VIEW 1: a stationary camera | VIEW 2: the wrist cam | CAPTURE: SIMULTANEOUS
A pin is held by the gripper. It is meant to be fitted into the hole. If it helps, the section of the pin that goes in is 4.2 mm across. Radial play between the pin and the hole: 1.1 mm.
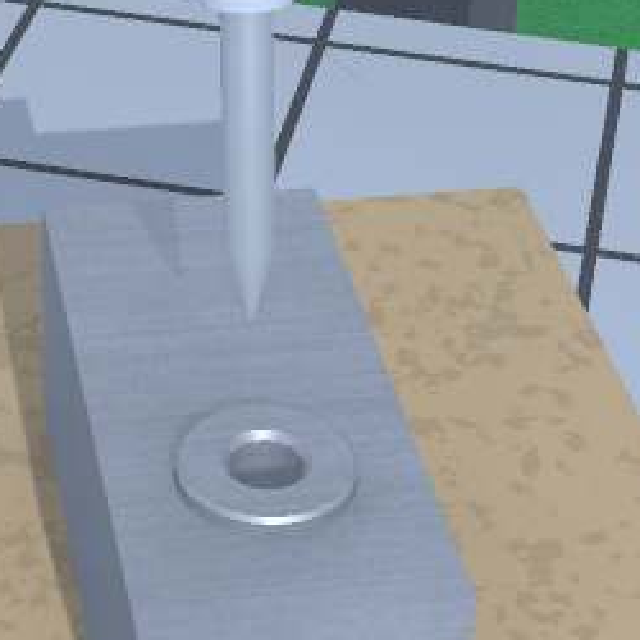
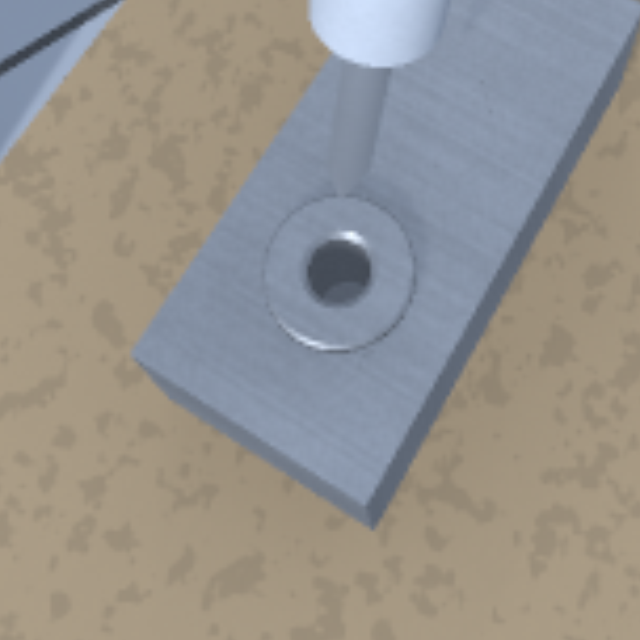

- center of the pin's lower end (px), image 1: (250, 316)
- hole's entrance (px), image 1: (266, 459)
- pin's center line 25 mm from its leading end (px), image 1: (246, 18)
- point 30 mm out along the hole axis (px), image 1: (284, 155)
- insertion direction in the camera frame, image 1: [-0.03, 0.85, 0.53]
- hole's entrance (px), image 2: (339, 268)
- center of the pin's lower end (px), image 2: (341, 196)
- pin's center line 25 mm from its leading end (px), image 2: (372, 35)
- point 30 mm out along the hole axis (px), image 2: (319, 175)
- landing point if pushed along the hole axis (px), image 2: (348, 232)
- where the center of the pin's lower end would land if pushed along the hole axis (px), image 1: (244, 433)
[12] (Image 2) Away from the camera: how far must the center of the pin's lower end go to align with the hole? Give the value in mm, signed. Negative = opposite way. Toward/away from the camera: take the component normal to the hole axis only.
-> -3.4
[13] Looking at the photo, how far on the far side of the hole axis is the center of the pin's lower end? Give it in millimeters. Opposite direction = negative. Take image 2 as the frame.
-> +3.4
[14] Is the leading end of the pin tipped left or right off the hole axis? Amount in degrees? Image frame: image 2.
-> left, 11°
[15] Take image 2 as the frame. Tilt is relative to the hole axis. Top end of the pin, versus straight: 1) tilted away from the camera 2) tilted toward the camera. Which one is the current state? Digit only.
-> 1
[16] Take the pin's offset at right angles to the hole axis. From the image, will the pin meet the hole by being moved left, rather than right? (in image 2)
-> Yes
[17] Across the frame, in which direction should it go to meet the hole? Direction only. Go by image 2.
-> left
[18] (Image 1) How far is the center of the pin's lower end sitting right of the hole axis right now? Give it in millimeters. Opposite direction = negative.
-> -2.0
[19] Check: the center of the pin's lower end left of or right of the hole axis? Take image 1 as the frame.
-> left
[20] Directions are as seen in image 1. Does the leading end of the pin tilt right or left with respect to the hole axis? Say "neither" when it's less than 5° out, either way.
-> neither
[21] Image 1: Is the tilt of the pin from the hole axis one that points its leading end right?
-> yes
